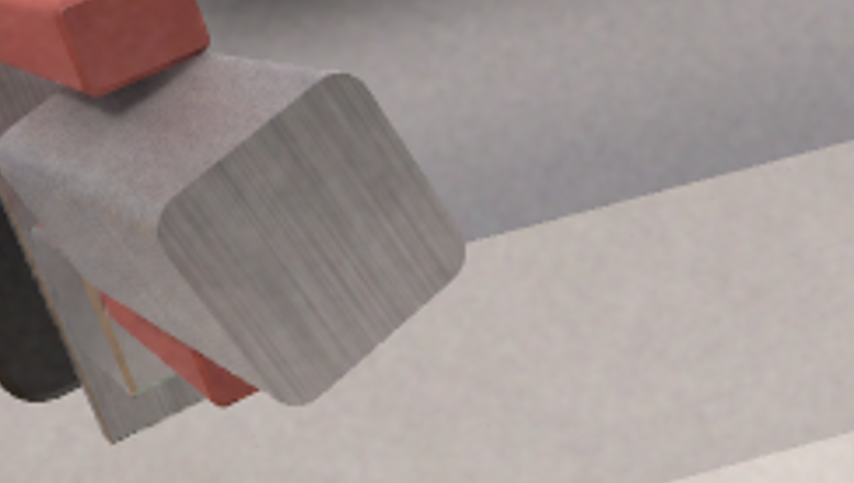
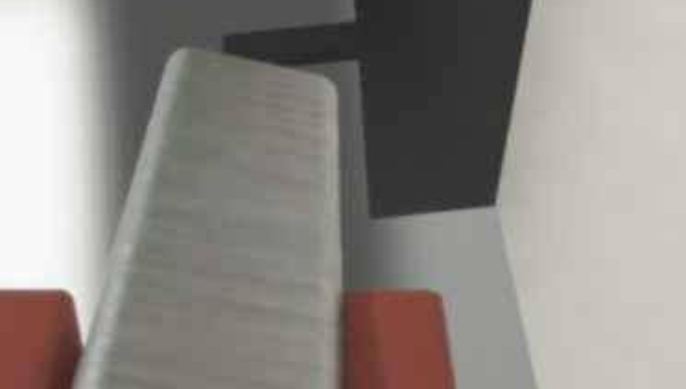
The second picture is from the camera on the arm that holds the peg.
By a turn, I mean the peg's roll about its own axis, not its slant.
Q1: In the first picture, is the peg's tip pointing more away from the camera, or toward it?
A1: Toward
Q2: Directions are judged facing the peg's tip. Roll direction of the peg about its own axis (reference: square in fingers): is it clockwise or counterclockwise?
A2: Counterclockwise
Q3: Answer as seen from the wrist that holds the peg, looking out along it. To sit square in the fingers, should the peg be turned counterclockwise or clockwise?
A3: Counterclockwise
